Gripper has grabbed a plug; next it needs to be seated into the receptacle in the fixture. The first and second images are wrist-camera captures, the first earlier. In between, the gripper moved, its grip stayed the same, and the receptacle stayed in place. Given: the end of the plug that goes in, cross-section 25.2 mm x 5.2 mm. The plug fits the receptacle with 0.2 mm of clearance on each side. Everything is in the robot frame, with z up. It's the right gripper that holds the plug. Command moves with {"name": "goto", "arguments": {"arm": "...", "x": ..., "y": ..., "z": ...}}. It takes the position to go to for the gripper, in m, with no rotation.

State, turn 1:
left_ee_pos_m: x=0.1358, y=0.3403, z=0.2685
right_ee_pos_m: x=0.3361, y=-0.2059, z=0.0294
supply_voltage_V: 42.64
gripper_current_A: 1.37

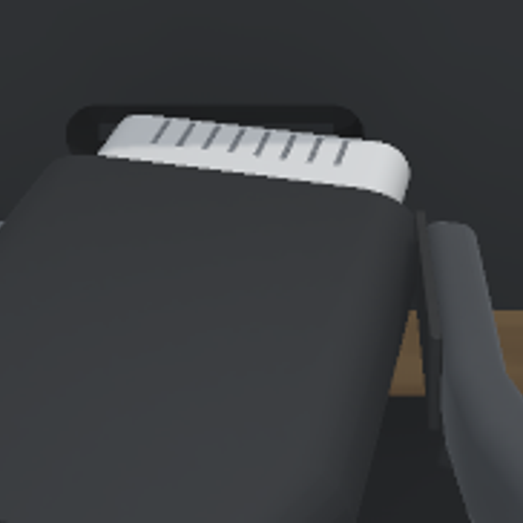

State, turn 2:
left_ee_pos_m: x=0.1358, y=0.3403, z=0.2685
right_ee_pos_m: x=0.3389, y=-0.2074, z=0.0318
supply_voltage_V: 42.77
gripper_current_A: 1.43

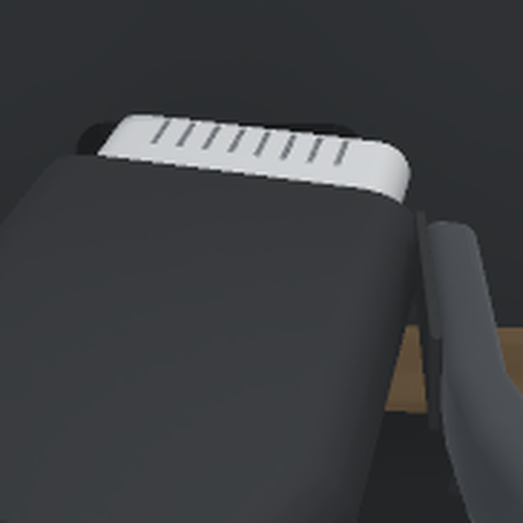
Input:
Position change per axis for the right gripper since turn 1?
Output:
x=0.0028, y=-0.0015, z=0.0024
